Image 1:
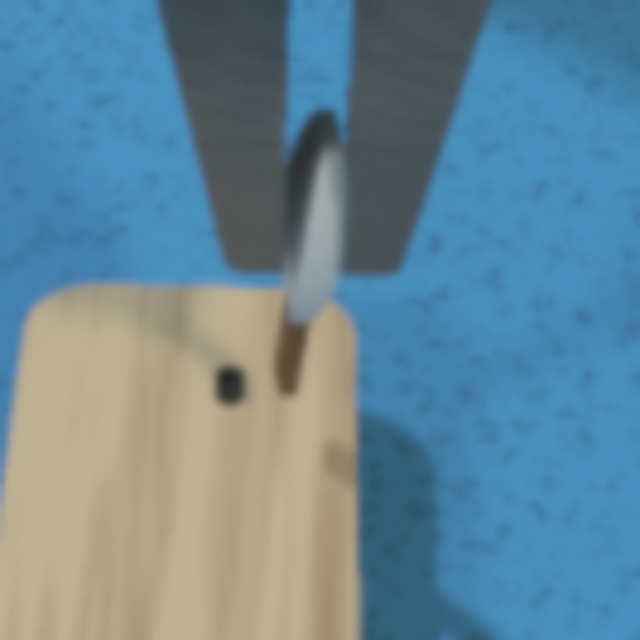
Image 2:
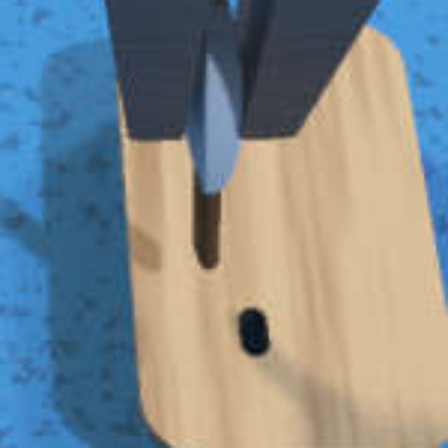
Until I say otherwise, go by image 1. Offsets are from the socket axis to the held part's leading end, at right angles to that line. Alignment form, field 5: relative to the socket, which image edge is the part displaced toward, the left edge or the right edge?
Right edge

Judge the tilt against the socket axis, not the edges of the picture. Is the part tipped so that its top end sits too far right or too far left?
right

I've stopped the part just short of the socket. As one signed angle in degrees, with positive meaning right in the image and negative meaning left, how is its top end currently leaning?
5.2°

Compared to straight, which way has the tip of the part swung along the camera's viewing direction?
Away from the camera

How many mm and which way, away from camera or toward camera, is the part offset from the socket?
5.5 mm toward the camera.

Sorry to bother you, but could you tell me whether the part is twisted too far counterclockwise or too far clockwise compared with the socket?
Counterclockwise

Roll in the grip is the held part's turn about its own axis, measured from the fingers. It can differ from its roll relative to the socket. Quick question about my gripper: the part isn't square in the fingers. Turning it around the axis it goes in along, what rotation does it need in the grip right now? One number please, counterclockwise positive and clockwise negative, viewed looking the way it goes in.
-9.6°

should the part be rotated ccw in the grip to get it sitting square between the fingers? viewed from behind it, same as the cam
no

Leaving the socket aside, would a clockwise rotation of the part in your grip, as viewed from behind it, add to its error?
No
